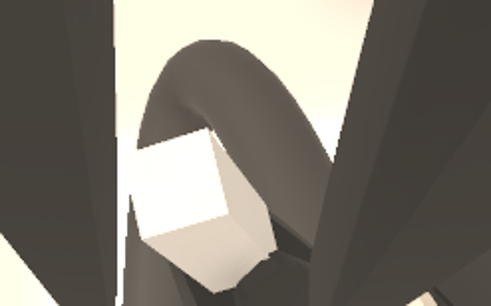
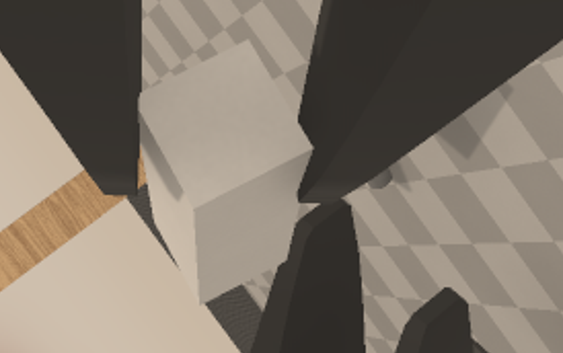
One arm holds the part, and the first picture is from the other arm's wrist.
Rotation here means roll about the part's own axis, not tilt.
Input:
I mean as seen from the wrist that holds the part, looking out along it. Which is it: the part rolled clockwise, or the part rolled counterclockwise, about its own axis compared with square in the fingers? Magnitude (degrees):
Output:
30° counterclockwise
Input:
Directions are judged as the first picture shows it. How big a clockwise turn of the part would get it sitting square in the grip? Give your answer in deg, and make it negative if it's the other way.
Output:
-30
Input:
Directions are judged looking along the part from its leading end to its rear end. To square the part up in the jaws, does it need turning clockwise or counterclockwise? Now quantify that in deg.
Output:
30° counterclockwise
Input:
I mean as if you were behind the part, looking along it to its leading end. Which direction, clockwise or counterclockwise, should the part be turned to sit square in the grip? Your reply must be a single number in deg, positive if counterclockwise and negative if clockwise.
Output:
-30
